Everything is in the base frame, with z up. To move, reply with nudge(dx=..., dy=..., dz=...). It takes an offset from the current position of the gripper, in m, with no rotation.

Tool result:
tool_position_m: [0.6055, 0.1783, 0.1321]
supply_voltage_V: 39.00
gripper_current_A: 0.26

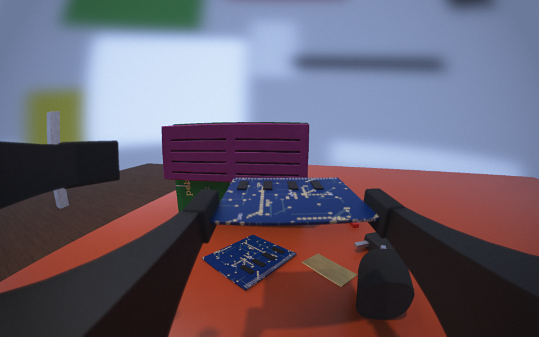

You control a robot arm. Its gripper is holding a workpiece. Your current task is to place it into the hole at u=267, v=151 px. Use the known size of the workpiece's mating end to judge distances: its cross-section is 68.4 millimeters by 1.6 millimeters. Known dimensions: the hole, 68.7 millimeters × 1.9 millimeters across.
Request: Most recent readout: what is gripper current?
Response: 0.26 A
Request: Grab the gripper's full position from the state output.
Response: [0.6055, 0.1783, 0.1321]
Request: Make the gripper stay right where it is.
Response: nudge(dx=0.0000, dy=0.0000, dz=0.0000)
